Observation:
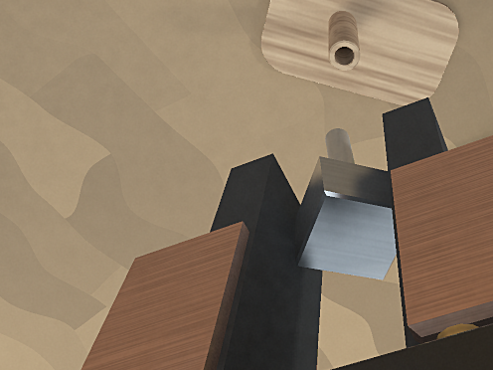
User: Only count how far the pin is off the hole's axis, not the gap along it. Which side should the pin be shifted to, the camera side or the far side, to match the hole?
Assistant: The camera side, 1.9 mm.

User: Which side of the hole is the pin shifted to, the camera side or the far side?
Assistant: The far side, 1.9 mm.

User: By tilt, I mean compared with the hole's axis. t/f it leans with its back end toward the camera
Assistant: false

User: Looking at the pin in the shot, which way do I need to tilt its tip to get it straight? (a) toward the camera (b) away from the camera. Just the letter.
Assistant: b

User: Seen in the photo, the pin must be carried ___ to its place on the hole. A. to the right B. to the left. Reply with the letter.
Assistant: A

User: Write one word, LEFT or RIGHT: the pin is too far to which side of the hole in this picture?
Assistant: LEFT

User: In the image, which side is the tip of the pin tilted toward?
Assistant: Left

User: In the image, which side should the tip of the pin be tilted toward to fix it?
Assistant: Right

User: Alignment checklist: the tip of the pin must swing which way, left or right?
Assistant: right
